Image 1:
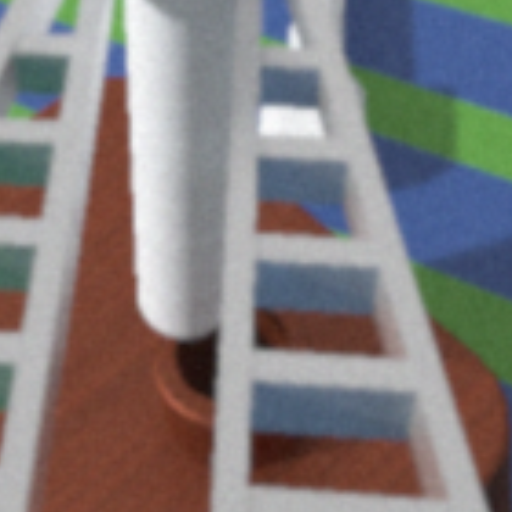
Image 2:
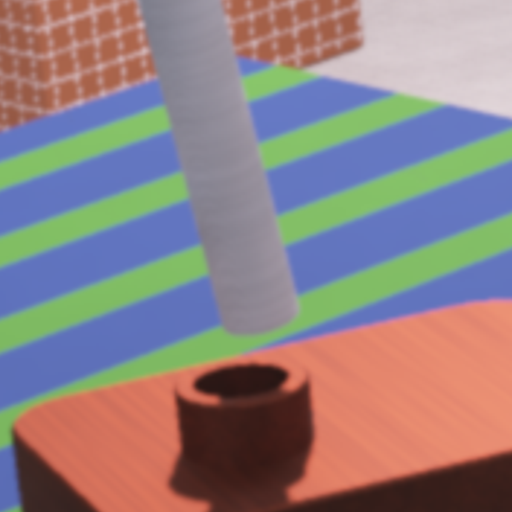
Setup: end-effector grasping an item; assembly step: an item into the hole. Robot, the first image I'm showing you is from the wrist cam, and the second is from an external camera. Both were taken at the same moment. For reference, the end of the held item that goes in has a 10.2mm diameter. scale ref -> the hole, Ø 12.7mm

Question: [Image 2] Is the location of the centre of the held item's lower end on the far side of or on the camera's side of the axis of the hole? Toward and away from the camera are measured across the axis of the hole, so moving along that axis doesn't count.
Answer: far side
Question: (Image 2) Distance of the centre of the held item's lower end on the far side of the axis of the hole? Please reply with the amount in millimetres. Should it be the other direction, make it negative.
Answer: 3.2
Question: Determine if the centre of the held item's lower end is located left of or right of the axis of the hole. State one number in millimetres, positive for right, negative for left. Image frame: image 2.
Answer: 3.4
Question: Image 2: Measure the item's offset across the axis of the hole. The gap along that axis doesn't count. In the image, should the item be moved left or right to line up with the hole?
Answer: Left
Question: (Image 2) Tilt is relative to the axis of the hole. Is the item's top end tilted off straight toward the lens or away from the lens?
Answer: Toward the lens, 5 degrees.
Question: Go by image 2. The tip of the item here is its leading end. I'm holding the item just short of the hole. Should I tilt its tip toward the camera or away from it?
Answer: Toward the camera.
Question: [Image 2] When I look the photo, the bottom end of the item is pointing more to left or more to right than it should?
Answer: right
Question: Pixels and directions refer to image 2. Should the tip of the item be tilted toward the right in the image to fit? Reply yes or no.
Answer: no
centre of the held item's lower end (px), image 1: [185, 293]
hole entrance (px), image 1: [231, 348]
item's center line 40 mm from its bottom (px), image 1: [183, 48]
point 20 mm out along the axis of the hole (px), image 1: [209, 226]
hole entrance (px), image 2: [241, 380]
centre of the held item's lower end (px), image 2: [261, 317]
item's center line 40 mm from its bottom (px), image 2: [188, 34]
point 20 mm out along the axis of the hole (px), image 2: [225, 233]
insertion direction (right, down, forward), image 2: [0.12, 0.93, 0.36]
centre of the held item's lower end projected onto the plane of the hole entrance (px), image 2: [266, 369]
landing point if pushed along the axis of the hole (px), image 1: [193, 334]
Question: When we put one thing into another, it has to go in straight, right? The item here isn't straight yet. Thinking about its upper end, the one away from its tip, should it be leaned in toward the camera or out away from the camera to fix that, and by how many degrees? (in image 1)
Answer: Out away from the camera, 7 degrees.
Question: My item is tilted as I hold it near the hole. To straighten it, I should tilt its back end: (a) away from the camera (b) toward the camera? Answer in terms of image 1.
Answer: a
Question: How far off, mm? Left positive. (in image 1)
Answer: 3.8 mm
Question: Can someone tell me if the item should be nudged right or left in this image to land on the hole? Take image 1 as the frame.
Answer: It should be nudged right.
